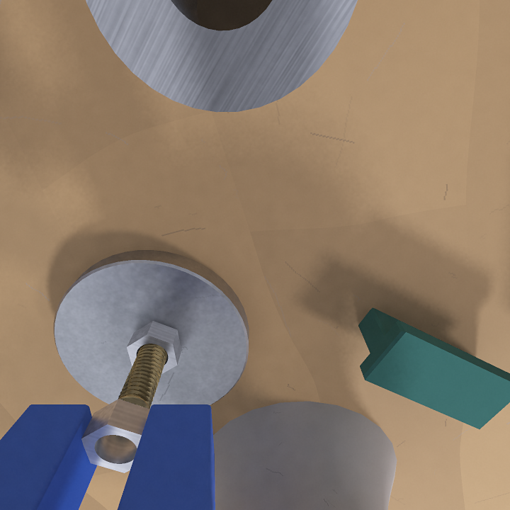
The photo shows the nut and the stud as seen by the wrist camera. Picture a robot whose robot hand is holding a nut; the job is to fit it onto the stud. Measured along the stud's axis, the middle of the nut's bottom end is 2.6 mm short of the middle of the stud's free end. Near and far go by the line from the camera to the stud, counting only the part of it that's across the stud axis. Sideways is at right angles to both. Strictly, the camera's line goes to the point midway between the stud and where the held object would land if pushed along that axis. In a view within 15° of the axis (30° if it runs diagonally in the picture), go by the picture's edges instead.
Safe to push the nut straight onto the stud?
Yes. It's lined up and straight, so push it straight on.
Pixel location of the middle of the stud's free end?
(131, 409)
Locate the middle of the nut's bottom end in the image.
(126, 421)
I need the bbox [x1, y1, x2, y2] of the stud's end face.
[115, 396, 148, 420]
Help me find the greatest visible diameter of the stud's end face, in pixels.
34 px
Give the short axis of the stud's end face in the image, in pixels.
24 px
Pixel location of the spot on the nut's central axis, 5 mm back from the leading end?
(116, 449)
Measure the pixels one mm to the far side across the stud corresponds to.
4.1
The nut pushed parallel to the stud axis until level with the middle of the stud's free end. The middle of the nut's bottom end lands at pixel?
(131, 409)
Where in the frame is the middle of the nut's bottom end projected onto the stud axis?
(127, 421)
